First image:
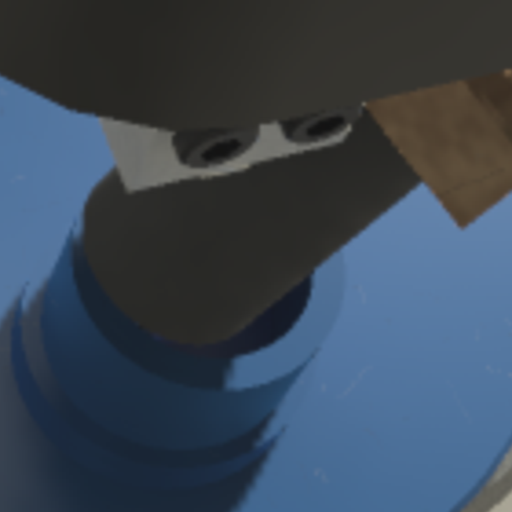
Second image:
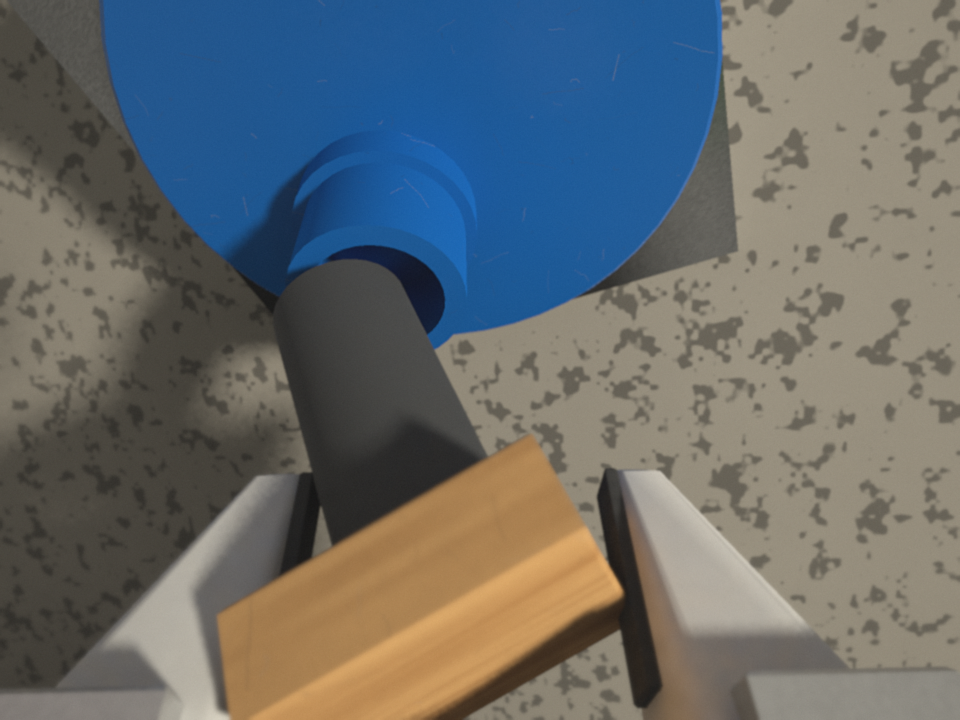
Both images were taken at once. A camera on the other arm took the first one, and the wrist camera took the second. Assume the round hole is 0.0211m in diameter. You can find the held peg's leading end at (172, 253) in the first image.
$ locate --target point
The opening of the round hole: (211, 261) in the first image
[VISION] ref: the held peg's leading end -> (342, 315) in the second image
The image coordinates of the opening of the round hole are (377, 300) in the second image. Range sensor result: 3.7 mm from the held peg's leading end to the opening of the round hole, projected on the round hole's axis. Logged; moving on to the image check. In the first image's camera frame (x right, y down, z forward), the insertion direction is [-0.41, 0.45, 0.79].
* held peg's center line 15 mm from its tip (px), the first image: (258, 178)
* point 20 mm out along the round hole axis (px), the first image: (262, 173)
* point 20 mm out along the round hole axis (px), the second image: (364, 400)
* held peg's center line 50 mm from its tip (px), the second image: (463, 632)
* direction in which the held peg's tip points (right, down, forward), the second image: [-0.38, -0.68, 0.63]
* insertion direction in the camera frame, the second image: [-0.03, -0.73, 0.69]
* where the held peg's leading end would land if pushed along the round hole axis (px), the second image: (345, 298)
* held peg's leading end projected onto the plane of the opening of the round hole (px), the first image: (164, 269)

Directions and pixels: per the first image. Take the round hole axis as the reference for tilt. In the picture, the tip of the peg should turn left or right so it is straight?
right

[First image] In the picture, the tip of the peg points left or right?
left

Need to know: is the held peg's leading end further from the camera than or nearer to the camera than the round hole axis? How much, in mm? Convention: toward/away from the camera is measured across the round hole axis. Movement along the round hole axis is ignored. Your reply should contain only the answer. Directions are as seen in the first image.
nearer, 3.2 mm

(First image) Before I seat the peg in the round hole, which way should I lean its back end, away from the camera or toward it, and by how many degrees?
Toward the camera, by 15 degrees.
